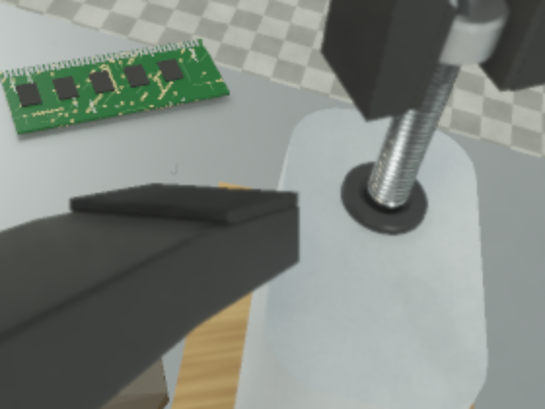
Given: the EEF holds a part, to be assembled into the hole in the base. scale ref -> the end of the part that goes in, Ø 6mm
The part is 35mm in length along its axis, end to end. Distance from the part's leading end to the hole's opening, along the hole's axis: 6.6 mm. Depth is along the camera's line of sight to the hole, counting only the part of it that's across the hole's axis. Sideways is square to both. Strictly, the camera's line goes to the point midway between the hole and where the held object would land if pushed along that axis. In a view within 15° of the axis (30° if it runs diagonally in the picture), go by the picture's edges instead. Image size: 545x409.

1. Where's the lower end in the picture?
(388, 190)

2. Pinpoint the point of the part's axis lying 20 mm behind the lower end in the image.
(426, 90)

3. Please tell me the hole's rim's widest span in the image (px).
43

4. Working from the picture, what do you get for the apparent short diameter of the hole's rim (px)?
31

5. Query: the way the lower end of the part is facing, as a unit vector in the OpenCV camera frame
[-0.13, 0.74, 0.66]

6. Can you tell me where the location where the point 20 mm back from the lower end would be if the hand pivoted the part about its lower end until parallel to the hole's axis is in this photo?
(426, 90)

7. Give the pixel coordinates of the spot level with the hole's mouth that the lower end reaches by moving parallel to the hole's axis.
(377, 219)

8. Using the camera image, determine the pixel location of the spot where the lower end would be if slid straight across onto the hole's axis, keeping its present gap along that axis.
(396, 164)

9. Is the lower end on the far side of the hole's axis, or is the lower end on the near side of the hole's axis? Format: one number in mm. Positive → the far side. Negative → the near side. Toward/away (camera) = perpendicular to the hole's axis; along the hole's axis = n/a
-5.4

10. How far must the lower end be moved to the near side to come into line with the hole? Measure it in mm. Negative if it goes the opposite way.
-5.4

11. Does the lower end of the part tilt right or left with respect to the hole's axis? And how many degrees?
0 degrees

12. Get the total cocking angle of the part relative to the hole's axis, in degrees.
0
